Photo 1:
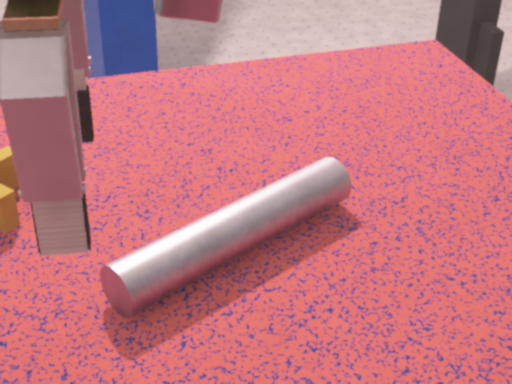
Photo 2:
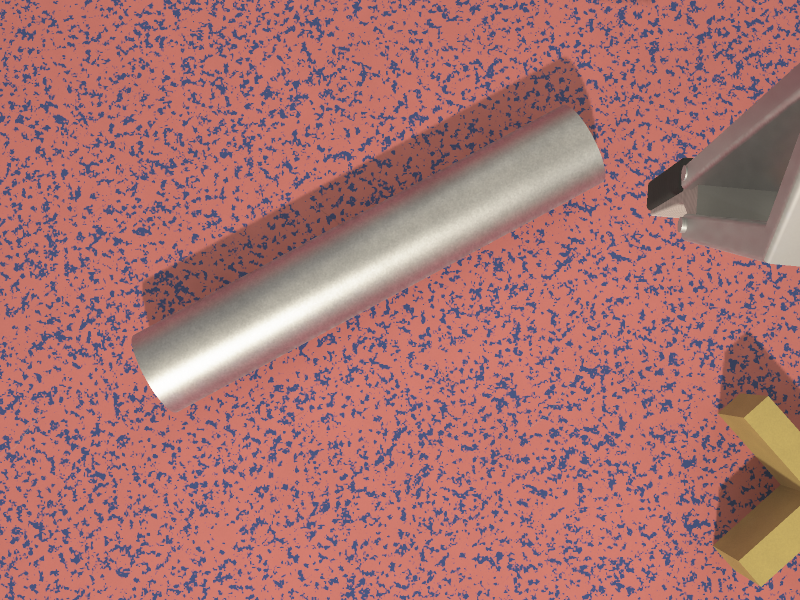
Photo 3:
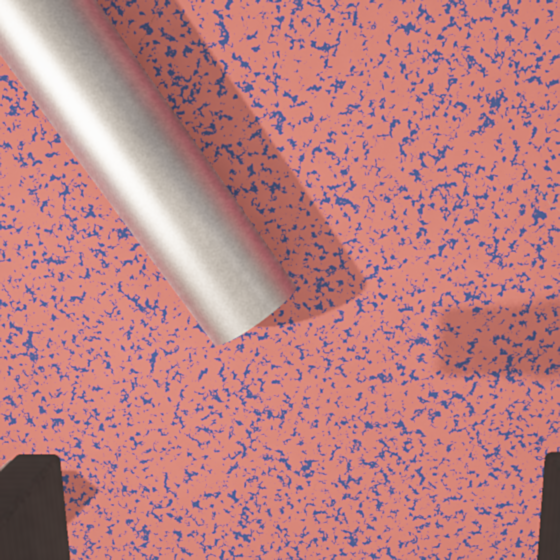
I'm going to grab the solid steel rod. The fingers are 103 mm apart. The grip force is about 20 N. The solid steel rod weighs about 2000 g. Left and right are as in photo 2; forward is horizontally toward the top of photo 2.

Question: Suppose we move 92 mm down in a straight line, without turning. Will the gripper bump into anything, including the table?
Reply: No.
